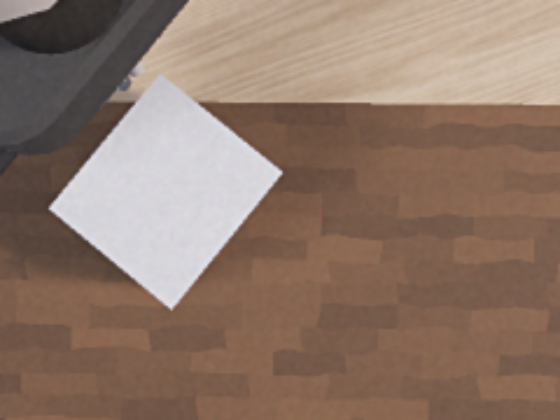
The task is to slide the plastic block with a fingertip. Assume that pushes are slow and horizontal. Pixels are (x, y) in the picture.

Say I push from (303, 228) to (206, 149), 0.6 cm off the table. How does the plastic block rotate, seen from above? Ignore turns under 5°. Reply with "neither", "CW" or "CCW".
CCW

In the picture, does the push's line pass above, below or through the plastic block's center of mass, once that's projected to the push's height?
Above it

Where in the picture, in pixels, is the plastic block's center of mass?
(172, 192)
